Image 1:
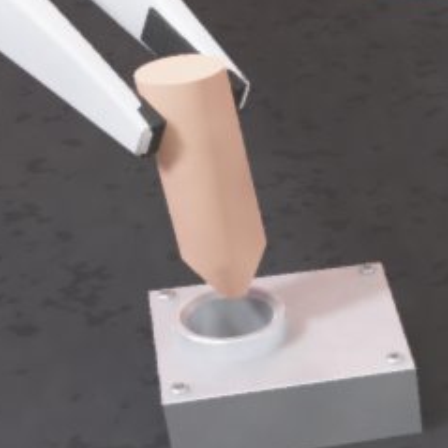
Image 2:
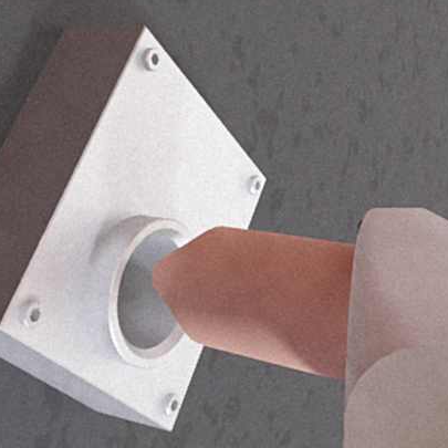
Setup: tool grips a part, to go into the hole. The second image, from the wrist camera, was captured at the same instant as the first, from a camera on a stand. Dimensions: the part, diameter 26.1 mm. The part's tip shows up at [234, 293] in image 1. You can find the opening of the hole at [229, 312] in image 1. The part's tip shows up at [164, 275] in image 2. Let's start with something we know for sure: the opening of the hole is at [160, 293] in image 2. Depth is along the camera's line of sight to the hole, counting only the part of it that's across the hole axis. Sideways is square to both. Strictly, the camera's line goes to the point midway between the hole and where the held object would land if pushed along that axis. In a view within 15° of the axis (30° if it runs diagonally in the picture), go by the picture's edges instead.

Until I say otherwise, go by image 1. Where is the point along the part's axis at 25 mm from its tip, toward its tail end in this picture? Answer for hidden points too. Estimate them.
[217, 221]
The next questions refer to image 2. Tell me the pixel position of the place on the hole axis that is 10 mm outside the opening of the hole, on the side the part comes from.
[195, 299]
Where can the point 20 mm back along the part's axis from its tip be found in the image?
[232, 288]
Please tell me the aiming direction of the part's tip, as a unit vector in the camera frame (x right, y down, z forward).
[-0.80, -0.08, 0.59]
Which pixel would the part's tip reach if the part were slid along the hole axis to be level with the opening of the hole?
[152, 273]
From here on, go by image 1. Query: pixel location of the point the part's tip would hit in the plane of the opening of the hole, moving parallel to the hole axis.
[236, 302]
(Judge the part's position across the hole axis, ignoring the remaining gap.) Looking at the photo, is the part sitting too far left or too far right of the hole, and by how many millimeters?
Too far right, 2.5 mm
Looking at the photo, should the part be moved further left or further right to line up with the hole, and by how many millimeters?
Further left, 2.5 mm
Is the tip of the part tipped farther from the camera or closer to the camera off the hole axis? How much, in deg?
6° closer
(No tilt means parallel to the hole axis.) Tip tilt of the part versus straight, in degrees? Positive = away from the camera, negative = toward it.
-6°
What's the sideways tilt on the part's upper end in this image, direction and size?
Left, 4°
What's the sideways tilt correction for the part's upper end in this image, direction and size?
Right, 4°
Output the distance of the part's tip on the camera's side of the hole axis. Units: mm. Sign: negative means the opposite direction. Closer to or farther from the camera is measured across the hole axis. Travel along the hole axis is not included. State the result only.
-5.7
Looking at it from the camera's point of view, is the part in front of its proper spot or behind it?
behind
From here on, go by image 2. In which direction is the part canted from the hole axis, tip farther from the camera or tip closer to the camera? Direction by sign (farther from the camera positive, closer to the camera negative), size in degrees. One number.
6
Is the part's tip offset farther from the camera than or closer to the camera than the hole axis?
Closer
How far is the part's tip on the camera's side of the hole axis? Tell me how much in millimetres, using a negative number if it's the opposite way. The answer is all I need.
4.5
